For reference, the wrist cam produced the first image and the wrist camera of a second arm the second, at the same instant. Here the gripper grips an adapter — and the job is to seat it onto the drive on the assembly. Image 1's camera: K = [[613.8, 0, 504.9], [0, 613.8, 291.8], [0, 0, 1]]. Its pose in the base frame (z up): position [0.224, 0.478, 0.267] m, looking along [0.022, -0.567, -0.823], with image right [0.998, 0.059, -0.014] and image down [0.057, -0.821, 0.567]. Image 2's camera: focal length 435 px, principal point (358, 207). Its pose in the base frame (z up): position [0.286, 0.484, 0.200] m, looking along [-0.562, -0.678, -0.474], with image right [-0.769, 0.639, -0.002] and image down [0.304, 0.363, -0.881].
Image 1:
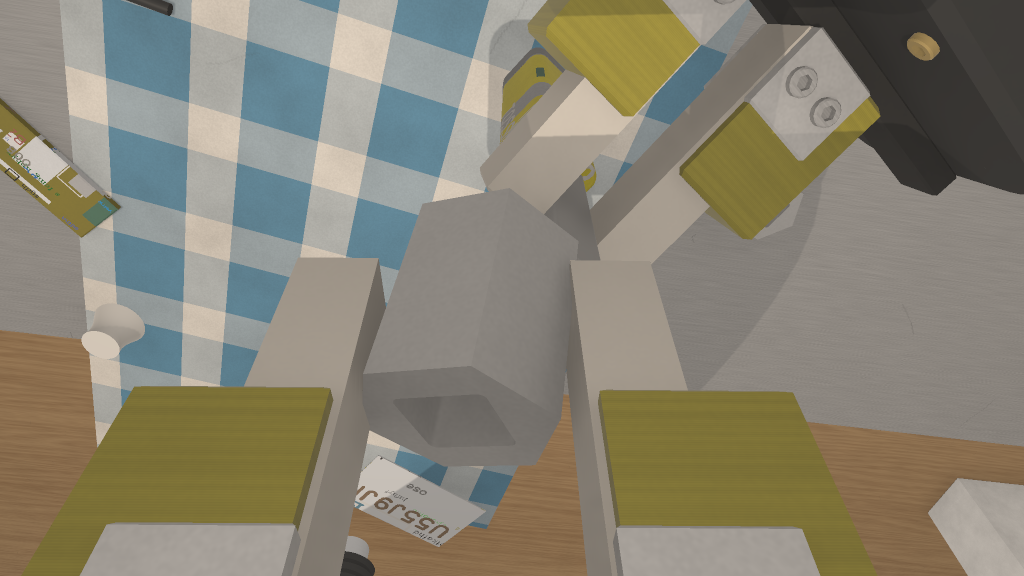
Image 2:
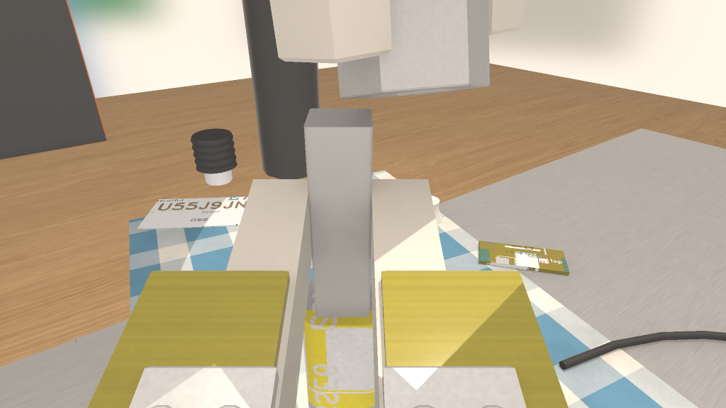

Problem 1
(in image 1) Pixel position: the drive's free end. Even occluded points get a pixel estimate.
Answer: (557, 284)

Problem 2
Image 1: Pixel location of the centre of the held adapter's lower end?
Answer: (493, 251)

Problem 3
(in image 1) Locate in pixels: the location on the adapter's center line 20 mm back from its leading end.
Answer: (471, 351)

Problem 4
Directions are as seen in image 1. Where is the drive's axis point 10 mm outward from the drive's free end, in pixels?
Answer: (560, 317)

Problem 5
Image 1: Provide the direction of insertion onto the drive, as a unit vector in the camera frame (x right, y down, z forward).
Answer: [0.02, -0.57, 0.82]

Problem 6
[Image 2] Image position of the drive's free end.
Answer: (339, 117)

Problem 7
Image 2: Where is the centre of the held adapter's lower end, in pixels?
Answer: (415, 92)

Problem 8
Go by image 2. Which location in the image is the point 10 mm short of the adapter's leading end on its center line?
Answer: (412, 37)

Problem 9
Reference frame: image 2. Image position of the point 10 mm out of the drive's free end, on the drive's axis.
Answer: (338, 64)

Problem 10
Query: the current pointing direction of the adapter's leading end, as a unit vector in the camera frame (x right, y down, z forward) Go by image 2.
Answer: [0.08, 0.97, 0.21]

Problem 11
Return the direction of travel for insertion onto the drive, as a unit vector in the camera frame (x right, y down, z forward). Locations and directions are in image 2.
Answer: [0.00, 0.88, 0.47]

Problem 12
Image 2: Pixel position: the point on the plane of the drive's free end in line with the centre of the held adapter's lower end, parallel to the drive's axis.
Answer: (413, 115)

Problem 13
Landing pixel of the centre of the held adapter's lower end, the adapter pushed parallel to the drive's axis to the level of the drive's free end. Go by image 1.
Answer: (494, 238)

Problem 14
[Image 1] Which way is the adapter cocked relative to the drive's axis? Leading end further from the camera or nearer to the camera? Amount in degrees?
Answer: 14.9° nearer

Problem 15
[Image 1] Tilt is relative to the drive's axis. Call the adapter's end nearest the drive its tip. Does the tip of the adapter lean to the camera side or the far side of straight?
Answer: It leans to the camera side, by 14.9°.

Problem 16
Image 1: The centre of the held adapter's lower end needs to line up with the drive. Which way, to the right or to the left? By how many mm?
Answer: 10.8 mm right

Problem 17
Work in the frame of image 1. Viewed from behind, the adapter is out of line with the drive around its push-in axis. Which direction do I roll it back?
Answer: Counterclockwise

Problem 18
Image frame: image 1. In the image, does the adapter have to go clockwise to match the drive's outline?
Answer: No.

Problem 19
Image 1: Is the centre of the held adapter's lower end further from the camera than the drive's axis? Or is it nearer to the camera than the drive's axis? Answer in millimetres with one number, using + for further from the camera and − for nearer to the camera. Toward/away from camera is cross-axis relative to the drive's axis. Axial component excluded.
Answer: -9.8

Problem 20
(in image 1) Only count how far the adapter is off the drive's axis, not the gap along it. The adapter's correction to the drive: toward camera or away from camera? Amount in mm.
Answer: Away from camera, 9.8 mm.

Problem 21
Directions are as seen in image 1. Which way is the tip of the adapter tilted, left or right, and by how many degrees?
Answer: Right, 8.1 degrees

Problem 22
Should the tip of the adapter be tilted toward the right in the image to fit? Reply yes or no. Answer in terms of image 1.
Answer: no
